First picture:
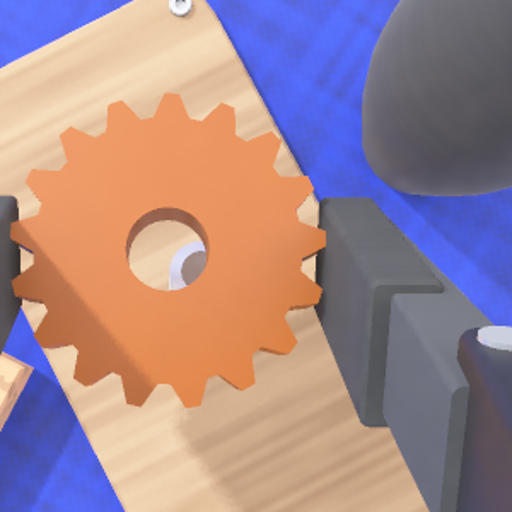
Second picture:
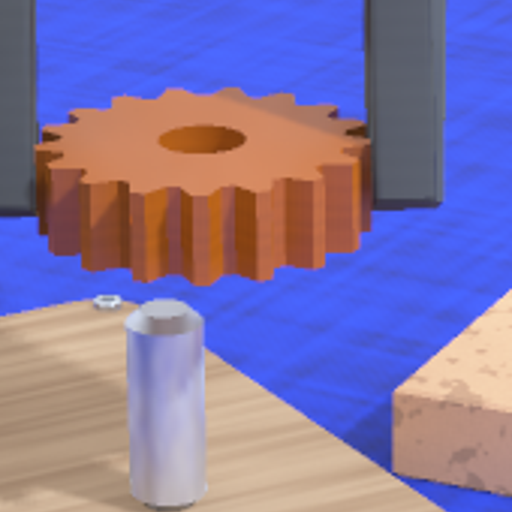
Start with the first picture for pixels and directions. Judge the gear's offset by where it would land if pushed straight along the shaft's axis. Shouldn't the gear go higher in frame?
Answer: No
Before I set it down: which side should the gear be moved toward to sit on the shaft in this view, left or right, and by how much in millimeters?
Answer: Right, 5.5 millimeters
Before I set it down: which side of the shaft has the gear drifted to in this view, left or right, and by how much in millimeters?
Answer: Left, 5.5 millimeters
